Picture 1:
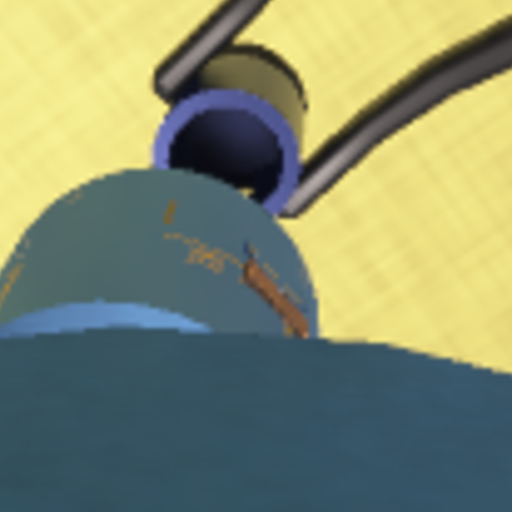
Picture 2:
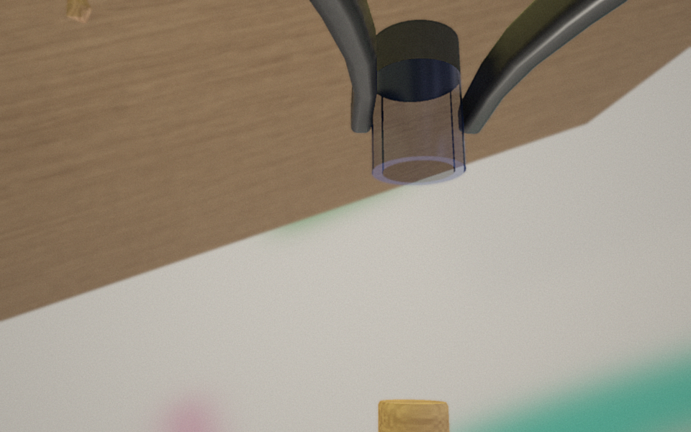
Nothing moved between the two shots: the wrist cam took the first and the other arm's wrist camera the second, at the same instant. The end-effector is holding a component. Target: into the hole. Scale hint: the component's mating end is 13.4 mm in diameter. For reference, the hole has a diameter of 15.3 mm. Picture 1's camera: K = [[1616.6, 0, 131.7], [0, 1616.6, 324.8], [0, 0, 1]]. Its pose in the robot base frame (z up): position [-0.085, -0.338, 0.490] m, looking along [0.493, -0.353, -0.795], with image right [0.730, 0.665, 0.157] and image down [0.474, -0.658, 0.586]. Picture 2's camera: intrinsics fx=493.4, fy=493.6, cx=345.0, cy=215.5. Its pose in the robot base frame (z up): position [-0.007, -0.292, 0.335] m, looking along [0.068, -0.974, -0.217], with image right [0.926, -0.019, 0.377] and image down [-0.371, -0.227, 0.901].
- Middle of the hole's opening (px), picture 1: [225, 162]
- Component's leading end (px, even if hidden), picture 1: [171, 266]
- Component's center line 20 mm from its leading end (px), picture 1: [156, 326]
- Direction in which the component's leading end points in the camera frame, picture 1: [0.10, -0.32, 0.94]
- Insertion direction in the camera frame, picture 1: [0.13, -0.36, 0.92]
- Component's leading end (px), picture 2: [412, 401]
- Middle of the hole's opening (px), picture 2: [418, 172]
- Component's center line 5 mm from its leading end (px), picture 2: [413, 429]
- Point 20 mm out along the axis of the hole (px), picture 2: [421, 266]
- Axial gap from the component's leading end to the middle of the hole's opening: 45.8 mm
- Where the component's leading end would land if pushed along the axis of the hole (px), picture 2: [406, 172]
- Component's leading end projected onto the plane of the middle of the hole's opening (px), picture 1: [209, 151]
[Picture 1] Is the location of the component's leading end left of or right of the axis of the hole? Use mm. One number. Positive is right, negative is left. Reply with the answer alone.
-2.4
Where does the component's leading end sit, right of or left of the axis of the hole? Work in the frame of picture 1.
Left
